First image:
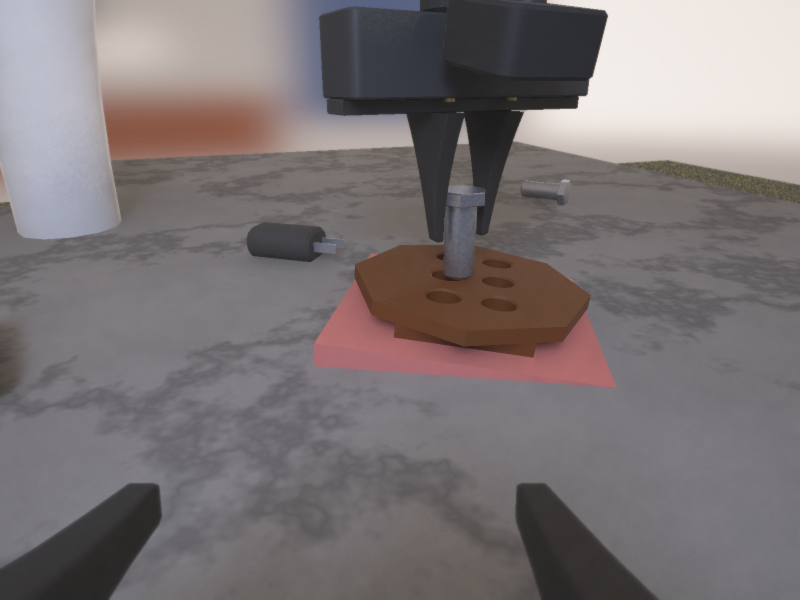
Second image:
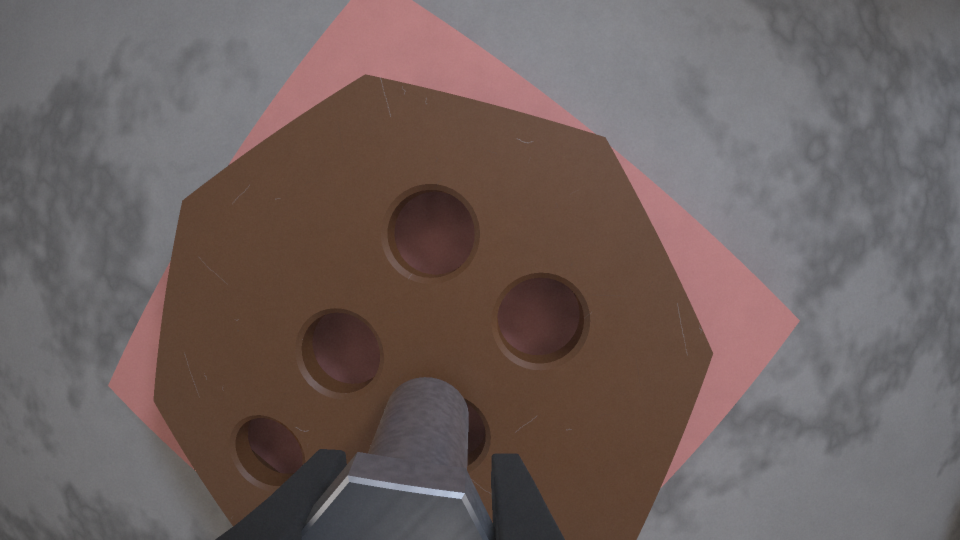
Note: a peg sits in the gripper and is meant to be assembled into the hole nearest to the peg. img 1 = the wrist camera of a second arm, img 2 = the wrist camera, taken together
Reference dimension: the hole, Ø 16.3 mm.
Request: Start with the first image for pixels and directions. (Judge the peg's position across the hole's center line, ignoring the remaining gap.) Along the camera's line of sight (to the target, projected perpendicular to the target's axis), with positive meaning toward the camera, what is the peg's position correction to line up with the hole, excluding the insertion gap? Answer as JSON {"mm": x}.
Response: {"mm": -2.6}
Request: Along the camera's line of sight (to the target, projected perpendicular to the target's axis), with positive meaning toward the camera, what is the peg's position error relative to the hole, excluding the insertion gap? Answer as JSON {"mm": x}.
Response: {"mm": 2.6}
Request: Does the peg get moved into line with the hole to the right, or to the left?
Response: left
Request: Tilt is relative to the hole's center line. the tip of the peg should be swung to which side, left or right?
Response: left
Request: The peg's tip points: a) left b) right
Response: b
